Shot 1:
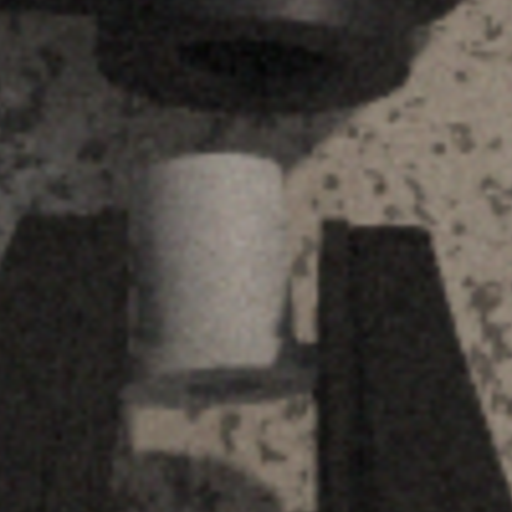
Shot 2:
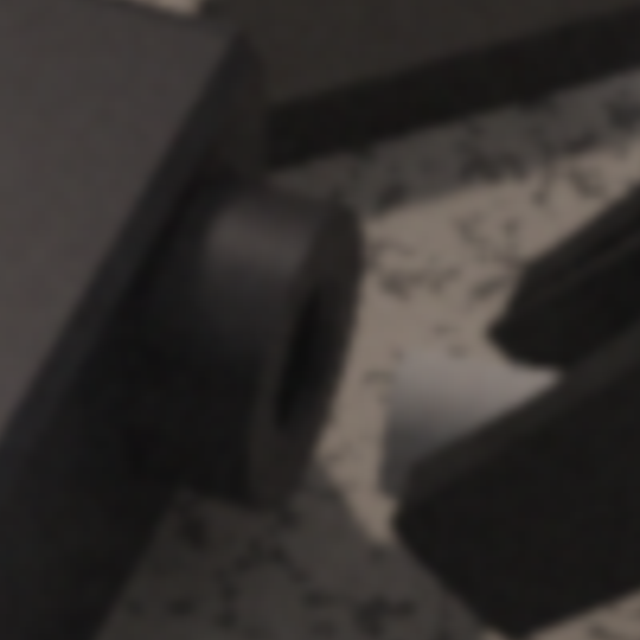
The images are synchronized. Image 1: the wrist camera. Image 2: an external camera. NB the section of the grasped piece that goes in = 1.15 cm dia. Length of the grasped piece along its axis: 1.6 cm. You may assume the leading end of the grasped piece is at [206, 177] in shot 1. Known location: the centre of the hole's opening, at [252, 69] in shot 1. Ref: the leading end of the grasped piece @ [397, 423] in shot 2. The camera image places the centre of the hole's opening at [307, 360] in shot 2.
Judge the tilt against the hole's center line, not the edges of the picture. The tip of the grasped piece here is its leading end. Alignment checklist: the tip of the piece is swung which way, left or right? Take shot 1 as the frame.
left
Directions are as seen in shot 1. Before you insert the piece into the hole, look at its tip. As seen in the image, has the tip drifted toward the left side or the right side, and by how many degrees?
The left side, 7 degrees
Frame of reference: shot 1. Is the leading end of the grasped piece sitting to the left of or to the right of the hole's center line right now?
Left
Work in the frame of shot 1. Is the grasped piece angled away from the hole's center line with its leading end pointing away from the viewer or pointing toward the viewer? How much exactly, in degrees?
2 degrees away
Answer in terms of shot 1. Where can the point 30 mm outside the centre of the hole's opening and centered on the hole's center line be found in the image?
[238, 461]
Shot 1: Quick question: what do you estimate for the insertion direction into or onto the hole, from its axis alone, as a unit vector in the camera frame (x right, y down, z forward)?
[0.04, -0.96, 0.29]
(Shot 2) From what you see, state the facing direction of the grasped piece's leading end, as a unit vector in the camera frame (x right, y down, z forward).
[-0.95, -0.14, 0.27]
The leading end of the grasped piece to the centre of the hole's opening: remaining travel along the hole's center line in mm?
9 mm
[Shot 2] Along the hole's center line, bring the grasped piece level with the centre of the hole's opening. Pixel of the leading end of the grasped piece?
[292, 392]
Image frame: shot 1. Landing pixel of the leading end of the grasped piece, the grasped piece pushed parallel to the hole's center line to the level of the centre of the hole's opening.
[210, 69]
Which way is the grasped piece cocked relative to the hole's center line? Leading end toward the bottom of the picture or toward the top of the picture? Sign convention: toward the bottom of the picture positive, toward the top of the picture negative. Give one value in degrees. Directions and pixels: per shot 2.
6
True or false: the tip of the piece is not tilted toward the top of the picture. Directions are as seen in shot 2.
True
